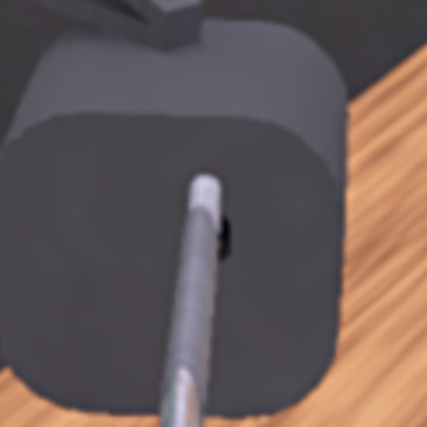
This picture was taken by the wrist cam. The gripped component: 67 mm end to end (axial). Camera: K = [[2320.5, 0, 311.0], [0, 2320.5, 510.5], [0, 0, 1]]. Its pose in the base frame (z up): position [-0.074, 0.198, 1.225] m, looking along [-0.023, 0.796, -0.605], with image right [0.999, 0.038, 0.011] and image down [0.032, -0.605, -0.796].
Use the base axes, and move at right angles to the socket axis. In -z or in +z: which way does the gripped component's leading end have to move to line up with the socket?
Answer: -z
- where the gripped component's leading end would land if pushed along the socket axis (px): (213, 161)
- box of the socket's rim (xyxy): [200, 214, 231, 262]
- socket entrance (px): (216, 238)
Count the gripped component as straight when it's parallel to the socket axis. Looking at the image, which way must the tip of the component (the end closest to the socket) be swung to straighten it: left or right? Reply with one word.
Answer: right
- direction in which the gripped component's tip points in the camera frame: [0.00, -0.49, 0.87]
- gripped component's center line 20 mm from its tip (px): (193, 307)
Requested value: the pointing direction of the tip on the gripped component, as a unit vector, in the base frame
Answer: [-0.04, 0.99, -0.14]
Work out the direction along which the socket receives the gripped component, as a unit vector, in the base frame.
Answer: [0.00, 0.99, -0.14]
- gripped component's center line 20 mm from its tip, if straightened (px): (183, 307)
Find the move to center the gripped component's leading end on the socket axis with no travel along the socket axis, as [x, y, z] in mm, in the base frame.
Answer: [0.2, -0.9, -6.5]
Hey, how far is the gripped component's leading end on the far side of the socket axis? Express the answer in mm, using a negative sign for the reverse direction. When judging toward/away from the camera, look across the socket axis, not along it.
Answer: -6
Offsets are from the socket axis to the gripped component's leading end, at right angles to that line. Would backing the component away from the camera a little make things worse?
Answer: No
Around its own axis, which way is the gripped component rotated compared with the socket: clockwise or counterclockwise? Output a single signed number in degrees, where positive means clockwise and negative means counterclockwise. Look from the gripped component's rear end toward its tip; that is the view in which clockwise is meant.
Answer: 0
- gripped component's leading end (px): (205, 199)
